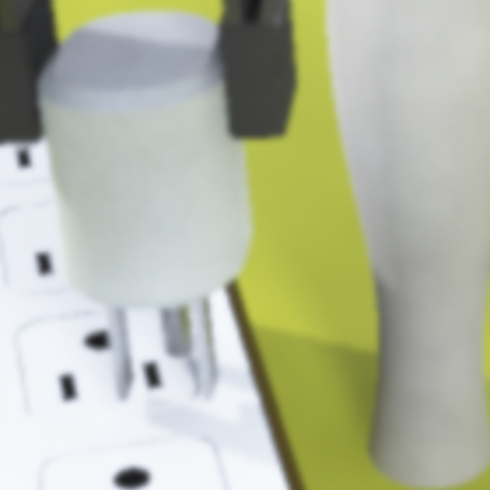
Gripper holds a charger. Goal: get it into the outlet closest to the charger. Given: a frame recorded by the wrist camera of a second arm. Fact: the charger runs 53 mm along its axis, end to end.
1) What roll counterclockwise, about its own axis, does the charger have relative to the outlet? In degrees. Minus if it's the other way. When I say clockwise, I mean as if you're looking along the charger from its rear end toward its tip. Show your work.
Across its tip, its midline runs from [127, 373] to [220, 371]
Matched to the outlet, that would run from [127, 380] to [220, 364]
So it's rolled about 17° clockwise
Final answer: -17
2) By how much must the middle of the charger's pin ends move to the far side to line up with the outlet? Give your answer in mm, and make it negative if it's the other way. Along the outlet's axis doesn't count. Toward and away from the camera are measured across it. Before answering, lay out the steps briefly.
Tip at [174, 372], outlet at [106, 361]
Gap along the axis ≈ 1.9 mm
Pushed straight in, it lands at [174, 382]
Its miss has a component of 26.8 px to the near side
Scale that way ≈ 3.85 px/mm
Offset = 26.8 / 3.85 = 7.0 mm
Final answer: 7.0
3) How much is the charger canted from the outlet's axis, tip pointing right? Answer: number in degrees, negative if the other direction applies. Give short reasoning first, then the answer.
Tip at [174, 372]
50 mm back along its center line: [138, 69]
If it were straight, that would be at [155, 80]
The difference has a component of 15.5 px left
At about 7.17 px/mm, that's 15.5 / 7.17 = 2.2 mm
Its rear end leans asin(2.2 / 50) = 3° that way, so its tip points right
Final answer: 3
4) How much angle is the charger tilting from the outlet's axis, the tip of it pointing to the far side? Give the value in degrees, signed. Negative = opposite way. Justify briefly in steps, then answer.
Tip at [174, 372]
50 mm back along its center line: [138, 69]
If it were straight, that would be at [155, 80]
The difference has a component of 12.9 px to the far side
At about 3.36 px/mm, that's 12.9 / 3.36 = 3.8 mm
Its rear end leans asin(3.8 / 50) = 4° that way, so its tip points to the near side
Final answer: -4
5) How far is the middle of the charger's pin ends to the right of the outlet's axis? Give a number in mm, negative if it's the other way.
10.1
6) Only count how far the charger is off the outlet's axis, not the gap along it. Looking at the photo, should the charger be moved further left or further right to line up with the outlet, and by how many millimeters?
Further left, 10.1 mm
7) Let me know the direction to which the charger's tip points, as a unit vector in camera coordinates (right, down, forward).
[0.06, 0.90, 0.42]
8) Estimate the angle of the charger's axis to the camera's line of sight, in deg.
59 degrees
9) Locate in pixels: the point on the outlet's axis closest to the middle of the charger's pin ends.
[105, 351]
